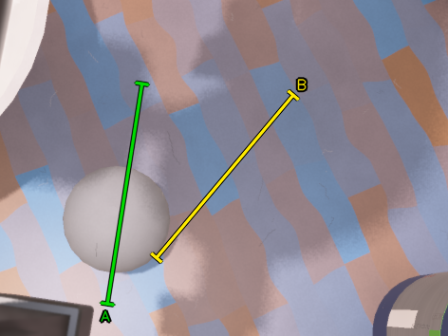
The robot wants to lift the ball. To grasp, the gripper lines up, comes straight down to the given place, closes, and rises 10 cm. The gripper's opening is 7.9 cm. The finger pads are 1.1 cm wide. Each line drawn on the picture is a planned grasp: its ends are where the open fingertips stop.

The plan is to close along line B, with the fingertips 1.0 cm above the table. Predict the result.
A finger hits the ball on the way in.
